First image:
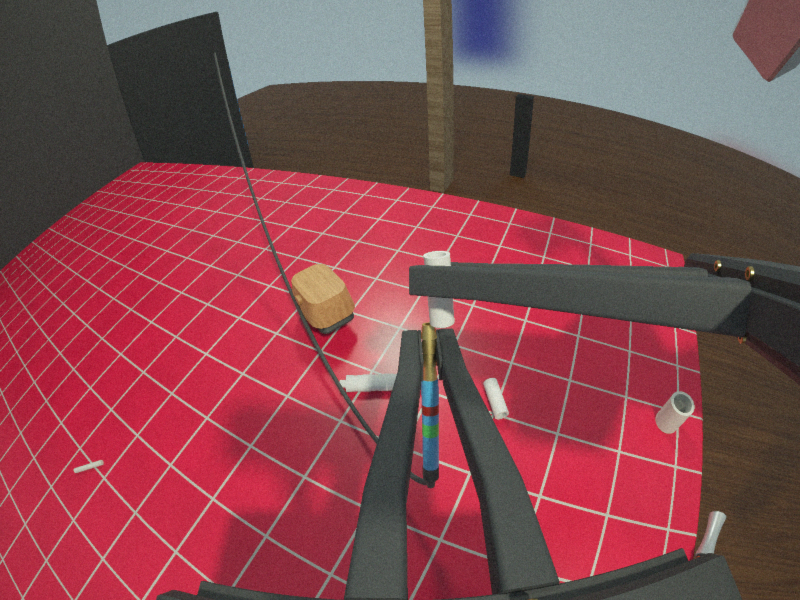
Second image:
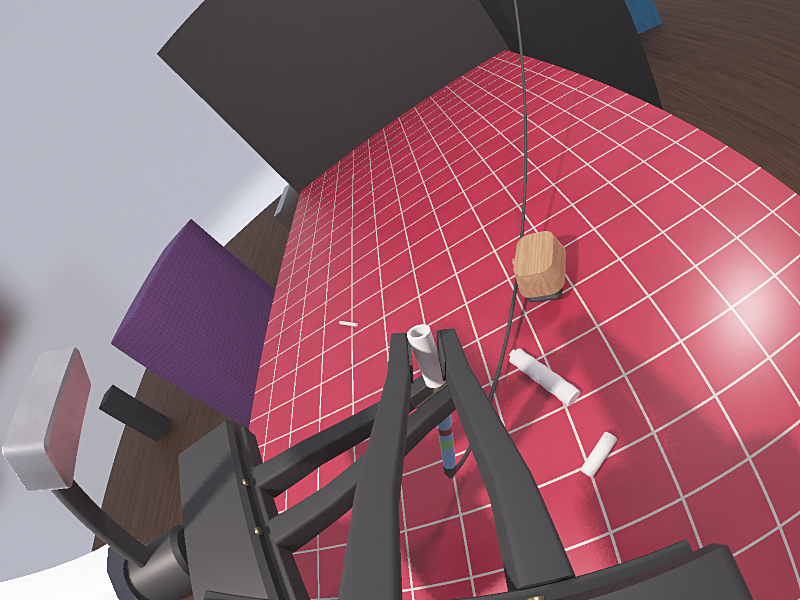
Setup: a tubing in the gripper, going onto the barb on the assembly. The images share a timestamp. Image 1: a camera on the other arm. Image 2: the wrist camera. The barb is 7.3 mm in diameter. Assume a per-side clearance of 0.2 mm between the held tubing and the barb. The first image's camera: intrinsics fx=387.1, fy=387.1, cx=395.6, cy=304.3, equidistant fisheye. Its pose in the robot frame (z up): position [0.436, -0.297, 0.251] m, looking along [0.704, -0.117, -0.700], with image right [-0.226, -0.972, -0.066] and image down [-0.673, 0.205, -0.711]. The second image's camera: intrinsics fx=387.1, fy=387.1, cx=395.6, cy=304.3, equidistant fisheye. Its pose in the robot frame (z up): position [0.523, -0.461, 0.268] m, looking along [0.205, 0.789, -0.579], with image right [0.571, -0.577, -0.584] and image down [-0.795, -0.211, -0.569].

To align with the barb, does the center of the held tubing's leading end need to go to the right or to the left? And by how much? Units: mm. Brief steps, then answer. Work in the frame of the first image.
Leading end at (442, 322), barb at (428, 324)
Gap along the axis ≈ 1.7 mm
Pushed straight on, it lands at (442, 326)
Its miss has a component of 13.7 px to the right
Scale that way ≈ 2.29 px/mm
Offset = 13.7 / 2.29 = 6.0 mm
Answer: Left, 6.0 mm
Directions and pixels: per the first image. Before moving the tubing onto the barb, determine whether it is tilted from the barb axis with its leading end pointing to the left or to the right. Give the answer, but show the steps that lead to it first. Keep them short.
Leading end at (442, 322)
30 mm back along its center line: (436, 255)
If it were straight, that would be at (440, 253)
The difference has a component of 4.0 px to the left
At about 2.45 px/mm, that's 4.0 / 2.45 = 1.6 mm
Its rear end leans asin(1.6 / 30) = 3° that way, so its leading end points to the right
Answer: Right
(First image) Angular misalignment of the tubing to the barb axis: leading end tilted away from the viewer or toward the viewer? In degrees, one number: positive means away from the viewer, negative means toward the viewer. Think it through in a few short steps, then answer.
If it were straight, the tubing would be seen about 72° from end-on
It's seen about 64° from end-on
Its rear end leans 72 - 64 = 8° toward the viewer, so its leading end points away from the viewer
Answer: +8
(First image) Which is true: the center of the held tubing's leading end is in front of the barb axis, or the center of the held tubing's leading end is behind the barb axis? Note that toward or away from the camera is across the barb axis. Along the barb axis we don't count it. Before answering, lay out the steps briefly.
The first image: leading end at (442, 322), barb at (428, 324)
The second image: leading end at (436, 380), barb at (437, 373)
Let g be the gap along the axis, d the offset away from the first image's camera, and s the offset to the right in the first image
s ≈ 6.0 mm
In the first image it looks 0.5 mm out along the axis: 0.95 g + 0.31 d - 0.01 s = 0.5
In the second image it looks -1.0 mm across the axis (right is positive): 0.92 d + 0.38 s = -1.0
Solving: g = 1.8 mm, d = -3.6 mm
Answer: In front
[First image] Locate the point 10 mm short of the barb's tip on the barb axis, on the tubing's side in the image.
(427, 302)
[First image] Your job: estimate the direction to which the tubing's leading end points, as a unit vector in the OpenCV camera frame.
[0.12, 0.91, 0.39]
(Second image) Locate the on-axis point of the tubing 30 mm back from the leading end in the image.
(418, 332)
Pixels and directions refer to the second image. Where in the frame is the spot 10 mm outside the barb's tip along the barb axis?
(435, 358)
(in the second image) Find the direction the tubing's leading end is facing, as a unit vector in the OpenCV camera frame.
[0.32, 0.81, 0.49]
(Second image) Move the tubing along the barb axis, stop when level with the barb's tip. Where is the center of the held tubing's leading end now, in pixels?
(436, 383)
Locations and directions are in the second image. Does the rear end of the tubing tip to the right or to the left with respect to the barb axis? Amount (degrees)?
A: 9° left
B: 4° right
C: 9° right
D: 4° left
A
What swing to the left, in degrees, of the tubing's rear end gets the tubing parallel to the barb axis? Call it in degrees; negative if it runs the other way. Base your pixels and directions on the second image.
-9
